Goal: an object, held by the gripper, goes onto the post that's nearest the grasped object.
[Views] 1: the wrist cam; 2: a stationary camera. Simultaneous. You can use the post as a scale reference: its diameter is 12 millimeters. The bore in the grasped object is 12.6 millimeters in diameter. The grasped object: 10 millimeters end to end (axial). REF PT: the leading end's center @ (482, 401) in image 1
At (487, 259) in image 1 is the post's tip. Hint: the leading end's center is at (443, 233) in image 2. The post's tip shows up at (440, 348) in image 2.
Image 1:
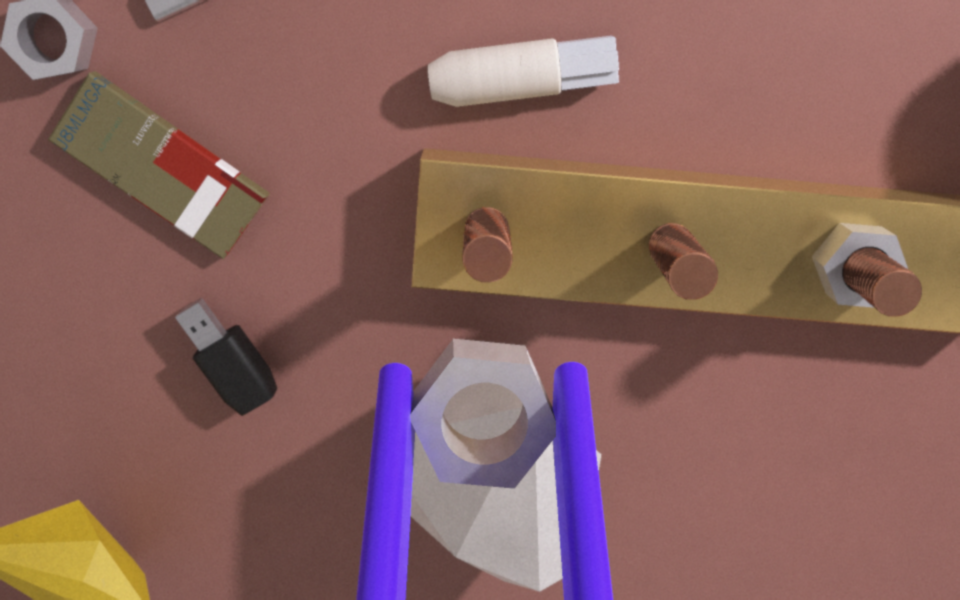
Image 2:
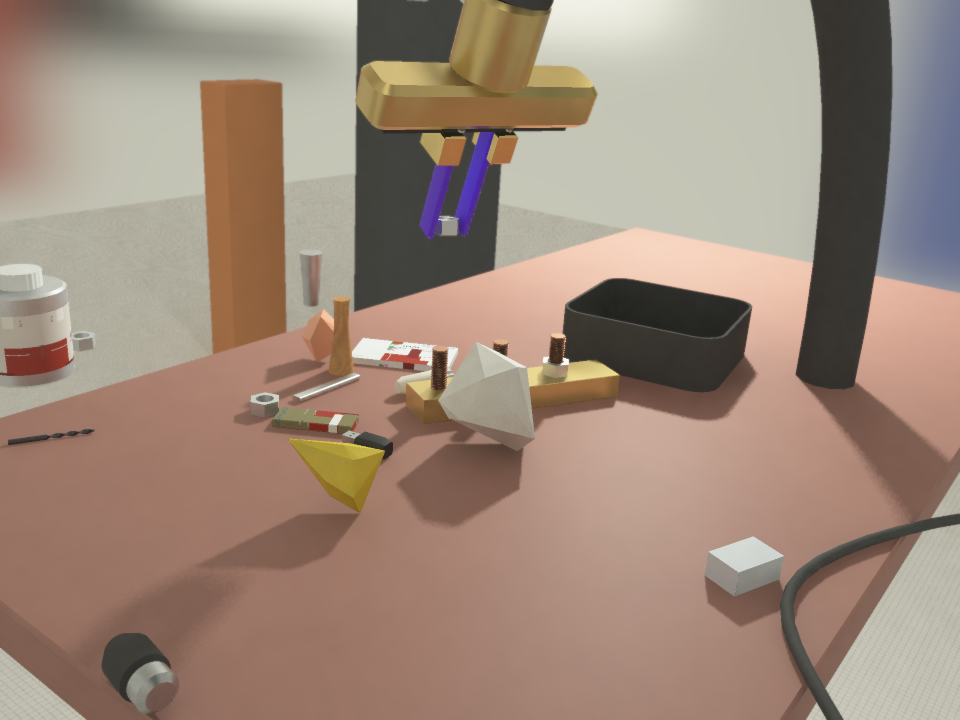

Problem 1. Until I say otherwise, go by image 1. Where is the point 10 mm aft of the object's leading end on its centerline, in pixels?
(484, 423)

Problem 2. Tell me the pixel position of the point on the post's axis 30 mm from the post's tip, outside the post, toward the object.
(488, 297)

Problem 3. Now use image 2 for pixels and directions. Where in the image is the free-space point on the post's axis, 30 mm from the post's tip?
(442, 308)

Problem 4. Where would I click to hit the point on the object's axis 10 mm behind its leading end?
(444, 218)

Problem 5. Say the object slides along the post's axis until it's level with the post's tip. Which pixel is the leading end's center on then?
(438, 348)

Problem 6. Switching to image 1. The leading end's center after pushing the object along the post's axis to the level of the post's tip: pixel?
(481, 259)

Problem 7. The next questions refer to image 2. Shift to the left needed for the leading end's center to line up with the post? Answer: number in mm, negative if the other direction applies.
-1.1

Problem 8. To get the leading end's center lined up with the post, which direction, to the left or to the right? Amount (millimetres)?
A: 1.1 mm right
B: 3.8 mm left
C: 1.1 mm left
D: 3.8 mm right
A

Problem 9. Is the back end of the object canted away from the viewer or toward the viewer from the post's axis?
away

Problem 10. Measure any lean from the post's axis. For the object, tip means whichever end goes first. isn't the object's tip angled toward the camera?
yes
